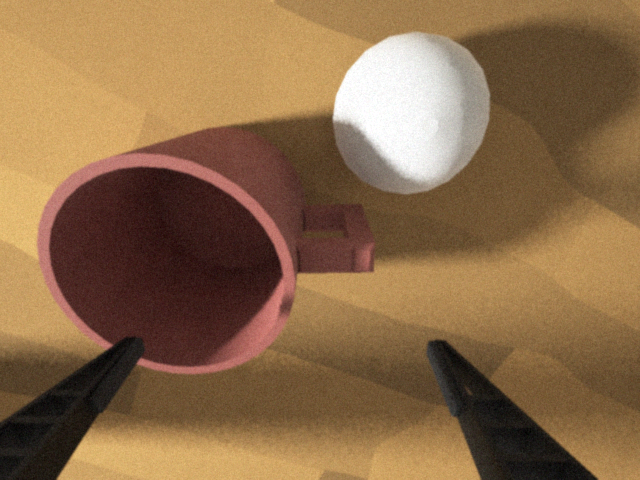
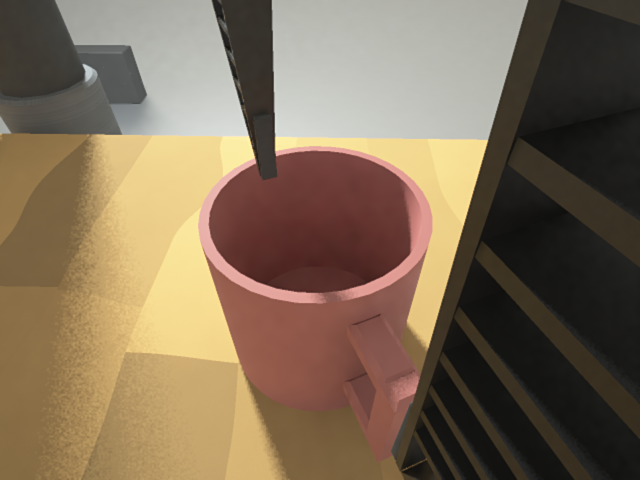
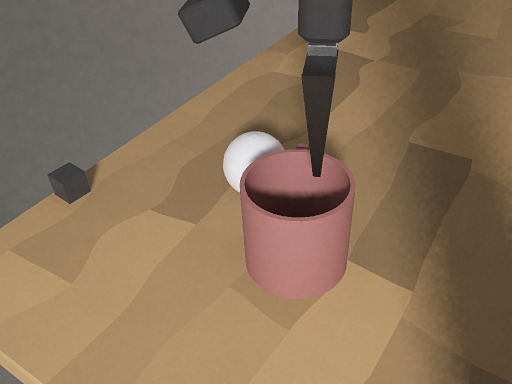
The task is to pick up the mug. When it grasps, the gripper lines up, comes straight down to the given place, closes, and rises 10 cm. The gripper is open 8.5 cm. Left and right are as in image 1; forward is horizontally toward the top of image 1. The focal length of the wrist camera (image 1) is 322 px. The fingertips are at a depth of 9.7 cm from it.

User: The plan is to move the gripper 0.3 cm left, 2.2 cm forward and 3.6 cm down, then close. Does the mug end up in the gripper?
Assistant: Yes

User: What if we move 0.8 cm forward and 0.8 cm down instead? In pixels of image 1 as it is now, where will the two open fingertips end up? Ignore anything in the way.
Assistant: (151, 304) and (422, 307)

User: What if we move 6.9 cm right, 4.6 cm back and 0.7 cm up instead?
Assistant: (368, 464) and (620, 467)

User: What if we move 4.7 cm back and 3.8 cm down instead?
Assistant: (208, 364) and (388, 366)

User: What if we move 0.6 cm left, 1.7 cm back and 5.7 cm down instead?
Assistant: (199, 288) and (375, 290)

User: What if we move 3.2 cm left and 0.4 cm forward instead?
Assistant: (35, 333) and (321, 336)

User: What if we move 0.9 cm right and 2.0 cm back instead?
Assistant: (186, 391) and (446, 393)

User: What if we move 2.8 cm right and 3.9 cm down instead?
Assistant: (260, 276) and (466, 278)
